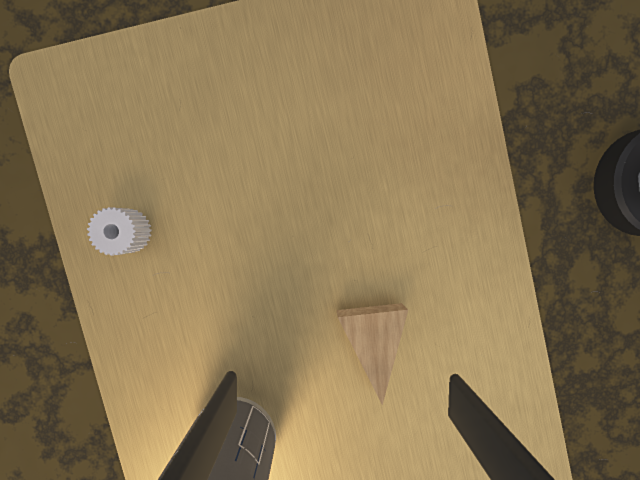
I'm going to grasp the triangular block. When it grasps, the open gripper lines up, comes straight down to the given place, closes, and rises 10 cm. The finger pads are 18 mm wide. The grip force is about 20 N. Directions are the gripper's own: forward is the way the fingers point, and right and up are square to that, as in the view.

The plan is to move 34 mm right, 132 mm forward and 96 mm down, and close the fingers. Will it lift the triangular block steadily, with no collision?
No.

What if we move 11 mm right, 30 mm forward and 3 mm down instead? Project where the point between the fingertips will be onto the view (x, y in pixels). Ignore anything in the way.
(360, 365)

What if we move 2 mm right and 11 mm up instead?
(348, 366)
